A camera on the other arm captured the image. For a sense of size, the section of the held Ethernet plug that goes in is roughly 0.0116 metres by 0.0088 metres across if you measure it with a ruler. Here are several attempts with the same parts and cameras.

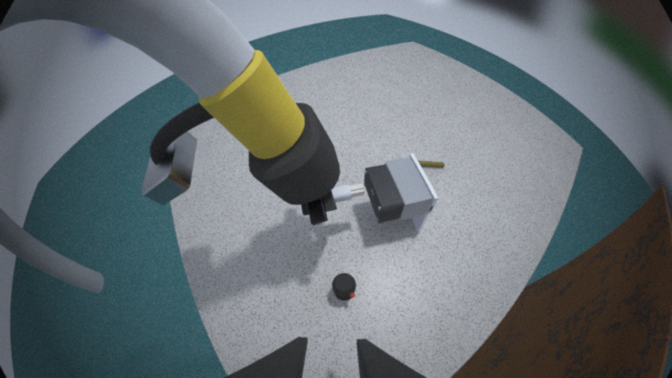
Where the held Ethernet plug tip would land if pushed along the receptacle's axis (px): (371, 187)
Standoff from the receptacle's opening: 10.6 mm

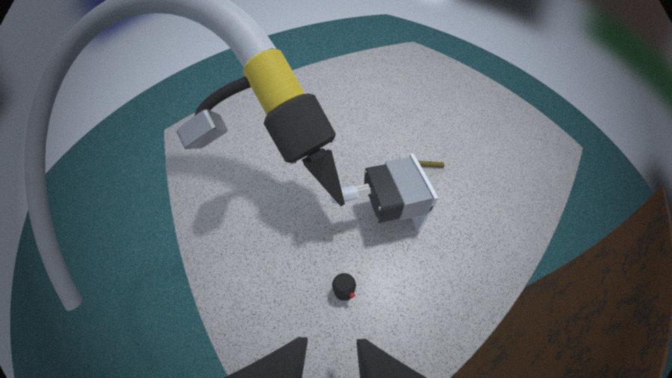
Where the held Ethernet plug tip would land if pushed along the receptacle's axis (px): (371, 188)
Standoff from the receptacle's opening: 2.9 mm

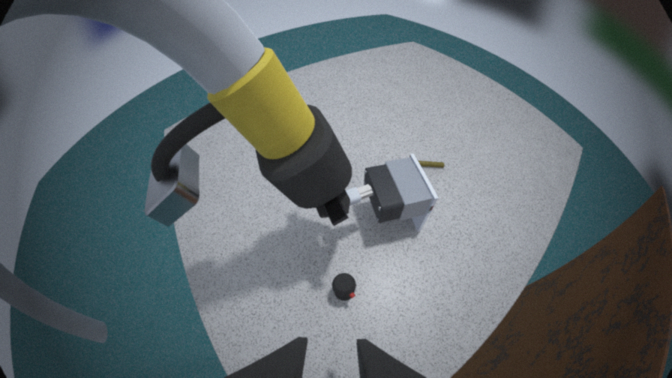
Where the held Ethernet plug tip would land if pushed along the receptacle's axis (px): (373, 189)
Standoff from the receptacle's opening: 3.0 mm

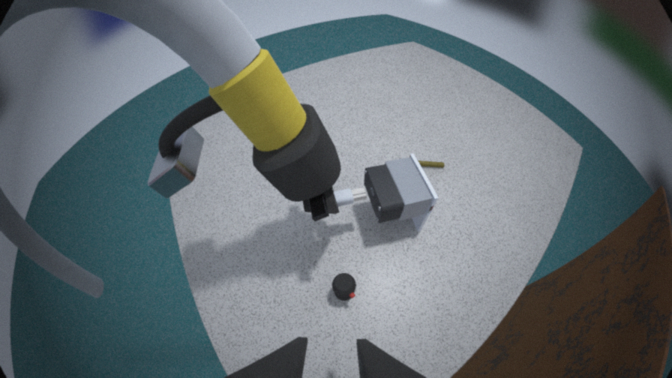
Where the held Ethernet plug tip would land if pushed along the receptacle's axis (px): (372, 191)
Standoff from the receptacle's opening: 8.8 mm

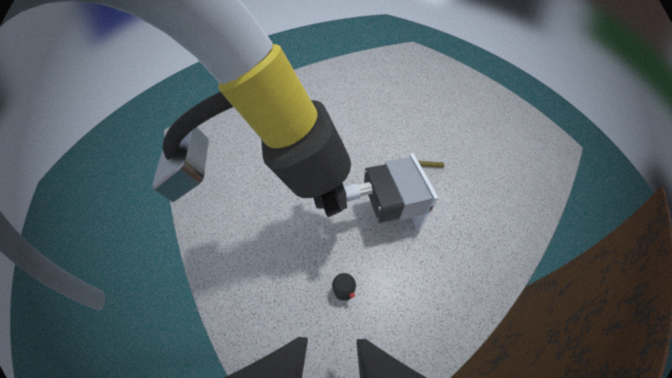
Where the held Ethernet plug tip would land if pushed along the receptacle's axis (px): (371, 187)
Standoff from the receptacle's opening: 0.5 mm
